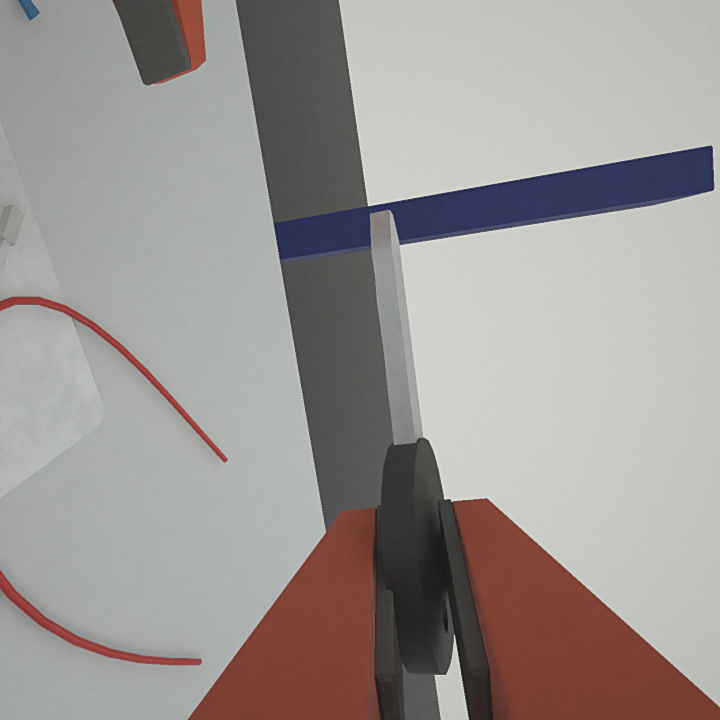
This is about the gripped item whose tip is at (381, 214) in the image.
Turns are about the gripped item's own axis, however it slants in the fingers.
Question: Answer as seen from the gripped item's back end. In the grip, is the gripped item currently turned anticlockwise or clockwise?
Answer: anticlockwise
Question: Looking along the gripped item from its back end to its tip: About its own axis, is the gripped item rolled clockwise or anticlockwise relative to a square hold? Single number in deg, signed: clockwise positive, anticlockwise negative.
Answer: -10
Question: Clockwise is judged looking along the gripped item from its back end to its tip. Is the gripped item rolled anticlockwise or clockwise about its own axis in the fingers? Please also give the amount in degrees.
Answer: 10 degrees anticlockwise
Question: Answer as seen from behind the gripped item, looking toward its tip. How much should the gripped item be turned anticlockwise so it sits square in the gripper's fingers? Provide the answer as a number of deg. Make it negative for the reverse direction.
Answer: -10
